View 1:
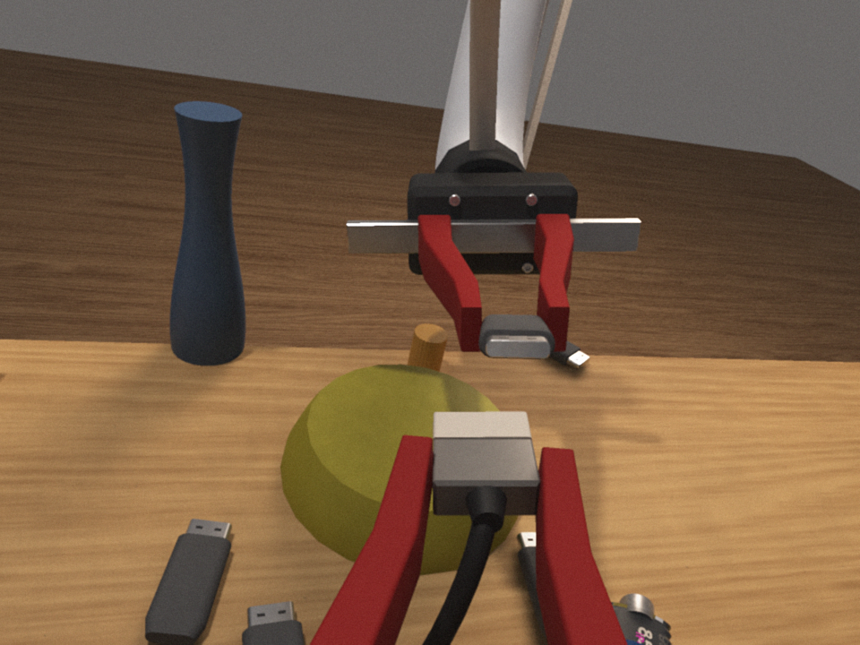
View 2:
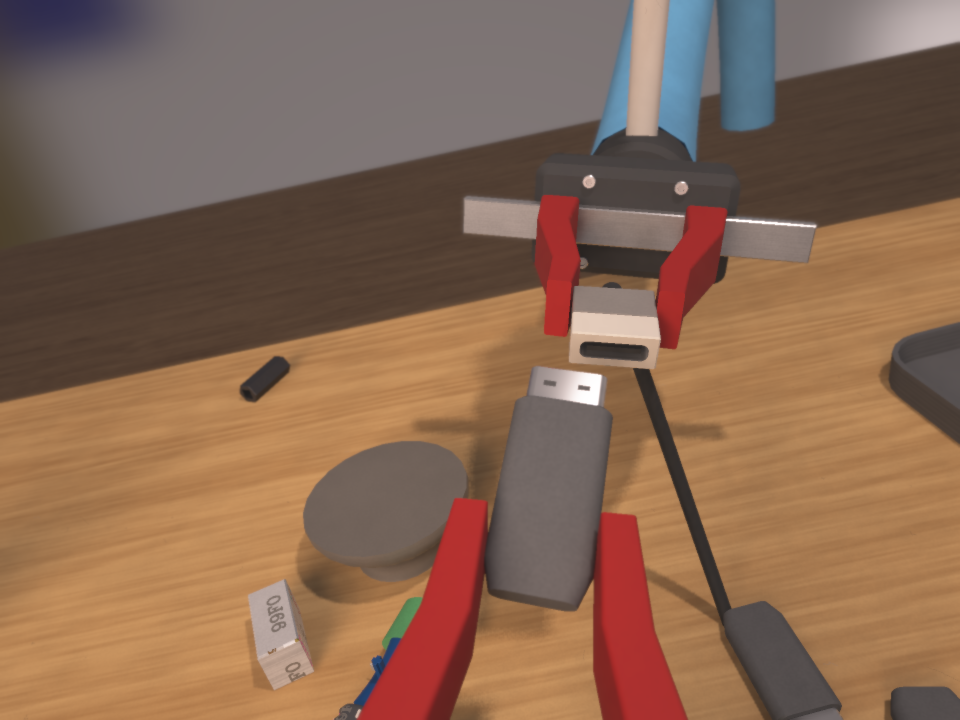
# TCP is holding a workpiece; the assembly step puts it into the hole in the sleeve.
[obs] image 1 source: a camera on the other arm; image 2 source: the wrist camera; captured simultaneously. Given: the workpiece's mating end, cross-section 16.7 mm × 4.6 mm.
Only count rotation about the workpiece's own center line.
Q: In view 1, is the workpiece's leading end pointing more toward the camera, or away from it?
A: Toward
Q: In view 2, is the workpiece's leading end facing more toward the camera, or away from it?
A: Away
